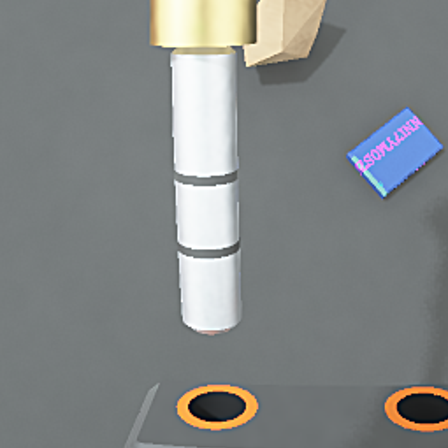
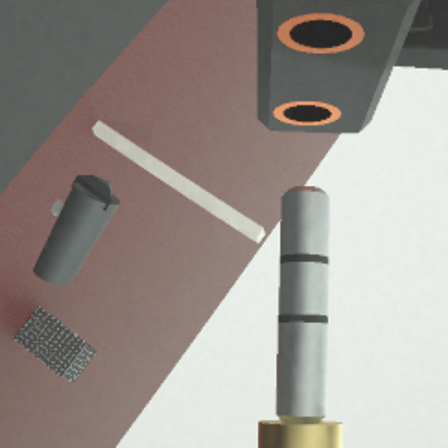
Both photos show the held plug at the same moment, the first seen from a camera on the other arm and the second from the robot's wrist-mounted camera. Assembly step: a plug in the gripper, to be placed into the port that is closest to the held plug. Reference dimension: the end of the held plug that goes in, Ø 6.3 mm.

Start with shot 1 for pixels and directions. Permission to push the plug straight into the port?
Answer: Yes. It's lined up and straight, so push it straight in.
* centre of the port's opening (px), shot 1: (217, 406)
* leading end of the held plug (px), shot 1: (212, 324)
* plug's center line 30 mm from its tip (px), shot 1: (203, 42)
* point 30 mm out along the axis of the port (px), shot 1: (205, 150)
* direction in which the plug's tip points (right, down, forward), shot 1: [0.00, 0.99, 0.14]
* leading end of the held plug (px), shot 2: (305, 190)
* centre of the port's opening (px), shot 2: (307, 113)
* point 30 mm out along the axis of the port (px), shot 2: (302, 337)
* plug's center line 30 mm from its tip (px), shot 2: (300, 422)
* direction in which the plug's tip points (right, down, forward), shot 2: [0.02, -0.94, 0.34]
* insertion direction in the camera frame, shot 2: [0.02, -0.94, 0.34]
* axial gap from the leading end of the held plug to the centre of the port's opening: 11 mm
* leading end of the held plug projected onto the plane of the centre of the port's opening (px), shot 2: (307, 113)
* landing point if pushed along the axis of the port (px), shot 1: (217, 406)
